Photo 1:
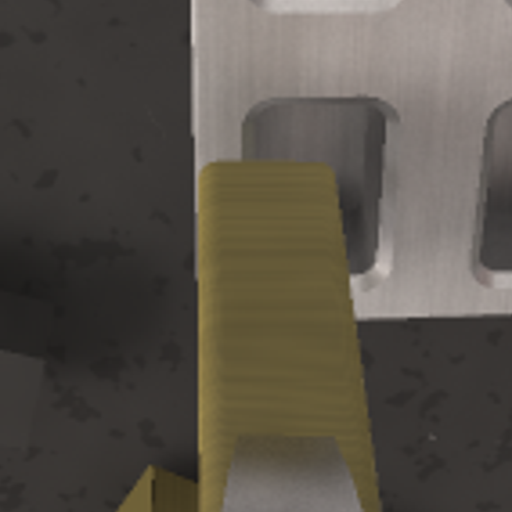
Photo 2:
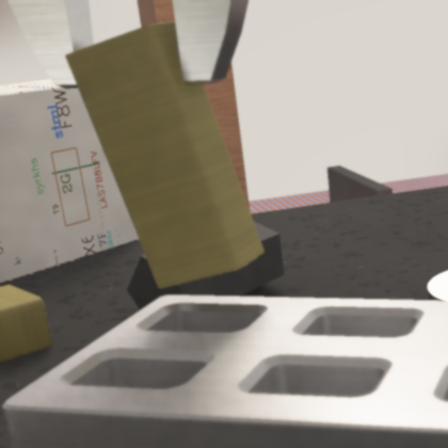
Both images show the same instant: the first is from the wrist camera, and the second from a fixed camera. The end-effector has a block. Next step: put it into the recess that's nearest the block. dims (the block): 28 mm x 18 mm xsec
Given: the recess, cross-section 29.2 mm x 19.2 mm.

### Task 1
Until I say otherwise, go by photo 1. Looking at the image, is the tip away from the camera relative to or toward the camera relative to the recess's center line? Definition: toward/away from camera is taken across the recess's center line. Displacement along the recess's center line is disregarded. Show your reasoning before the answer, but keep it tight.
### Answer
Photo 1: tip at (263, 237), recess at (319, 200)
Photo 2: tip at (212, 269), recess at (203, 316)
Let g be the gap along the axis, d the offset away from photo 1's camera, and s the offset to the right in photo 1
s ≈ -8.7 mm
In photo 1 it looks 3.6 mm out along the axis: 0.48 g + 0.87 d + 0.05 s = 3.6
In photo 2 it looks 13.0 mm out along the axis: 0.95 g + 0.11 d - 0.3 s = 13.0
Solving: g = 11.1 mm, d = -1.5 mm
Answer: Toward
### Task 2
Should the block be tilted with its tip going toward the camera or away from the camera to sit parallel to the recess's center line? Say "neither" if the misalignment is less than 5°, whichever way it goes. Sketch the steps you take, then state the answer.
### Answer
If it were straight, the block would be seen about 30° from end-on
It's seen about 44° from end-on
Its rear end leans 44 - 30 = 14° away from the camera, so its tip points toward the camera
Answer: Away
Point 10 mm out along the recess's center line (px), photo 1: (325, 234)
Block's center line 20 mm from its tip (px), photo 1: (270, 348)
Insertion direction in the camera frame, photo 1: [-0.06, -0.47, 0.88]
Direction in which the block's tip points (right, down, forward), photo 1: [-0.05, -0.67, 0.74]
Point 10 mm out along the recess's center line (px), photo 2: (198, 283)
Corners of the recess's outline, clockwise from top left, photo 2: (138, 327), (171, 304), (264, 306), (237, 330)
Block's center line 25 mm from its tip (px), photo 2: (179, 185)
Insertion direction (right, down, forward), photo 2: [0.05, 0.94, 0.35]
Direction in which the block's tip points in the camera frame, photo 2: [0.29, 0.91, 0.29]
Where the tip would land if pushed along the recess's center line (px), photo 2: (217, 306)
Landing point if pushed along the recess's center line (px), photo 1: (259, 199)
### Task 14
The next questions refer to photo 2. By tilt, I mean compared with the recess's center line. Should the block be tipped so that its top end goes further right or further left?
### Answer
right
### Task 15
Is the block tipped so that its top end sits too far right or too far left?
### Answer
left
